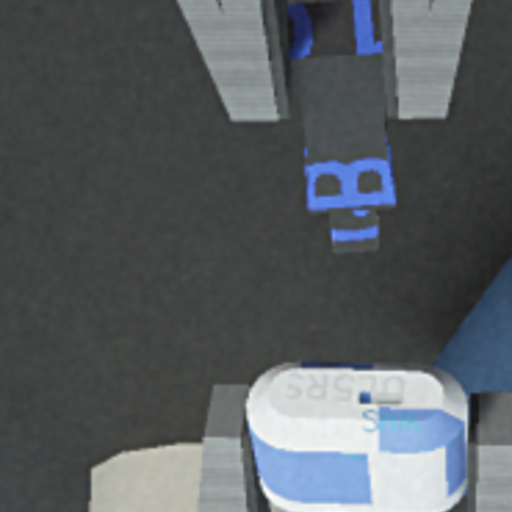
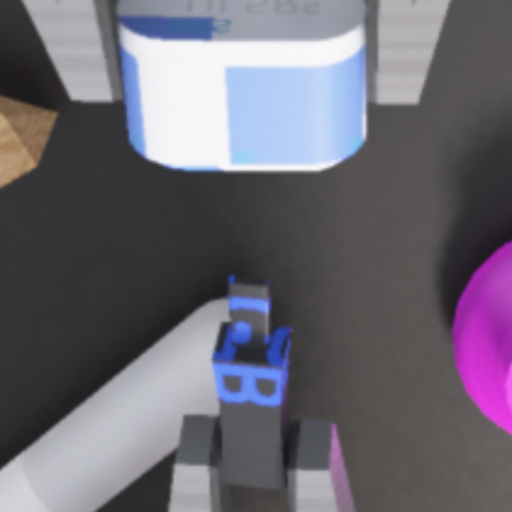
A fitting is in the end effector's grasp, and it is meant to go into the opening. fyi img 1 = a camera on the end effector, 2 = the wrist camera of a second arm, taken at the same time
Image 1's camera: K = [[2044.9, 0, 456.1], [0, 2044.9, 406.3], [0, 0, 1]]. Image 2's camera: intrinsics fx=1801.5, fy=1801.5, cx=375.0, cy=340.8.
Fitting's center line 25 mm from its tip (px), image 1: [339, 66]
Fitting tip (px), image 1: [356, 246]
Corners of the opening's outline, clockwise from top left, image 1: [358, 390], [403, 391], [402, 405], [357, 404]
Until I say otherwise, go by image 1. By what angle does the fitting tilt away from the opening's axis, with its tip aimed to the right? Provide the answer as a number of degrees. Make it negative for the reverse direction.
0
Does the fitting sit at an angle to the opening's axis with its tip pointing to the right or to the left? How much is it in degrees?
0°
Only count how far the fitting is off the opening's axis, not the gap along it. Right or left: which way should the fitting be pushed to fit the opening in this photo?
It should be pushed to the right.
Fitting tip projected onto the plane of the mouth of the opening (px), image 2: [240, 125]
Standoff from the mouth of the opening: 20 mm
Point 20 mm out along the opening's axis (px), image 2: [231, 305]
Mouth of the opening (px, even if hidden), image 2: [222, 152]
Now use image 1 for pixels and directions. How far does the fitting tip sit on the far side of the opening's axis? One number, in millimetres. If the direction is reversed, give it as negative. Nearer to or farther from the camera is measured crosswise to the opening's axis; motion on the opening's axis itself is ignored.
+4
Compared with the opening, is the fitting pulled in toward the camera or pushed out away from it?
Pushed out
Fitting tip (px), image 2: [248, 281]
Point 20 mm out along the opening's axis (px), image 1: [370, 285]
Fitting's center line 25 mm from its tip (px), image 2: [256, 440]
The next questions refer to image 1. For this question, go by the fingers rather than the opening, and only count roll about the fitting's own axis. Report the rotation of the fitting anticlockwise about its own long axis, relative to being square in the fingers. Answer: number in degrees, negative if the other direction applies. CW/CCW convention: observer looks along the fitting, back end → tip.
+5
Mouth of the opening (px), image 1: [380, 398]
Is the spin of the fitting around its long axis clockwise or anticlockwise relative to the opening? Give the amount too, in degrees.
Anticlockwise, 7°
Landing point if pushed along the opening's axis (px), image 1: [367, 362]
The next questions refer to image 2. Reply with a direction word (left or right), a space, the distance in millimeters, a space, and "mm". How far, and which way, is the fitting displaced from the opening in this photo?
right 2 mm
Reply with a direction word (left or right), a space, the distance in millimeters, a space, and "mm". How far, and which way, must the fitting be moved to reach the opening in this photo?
left 2 mm
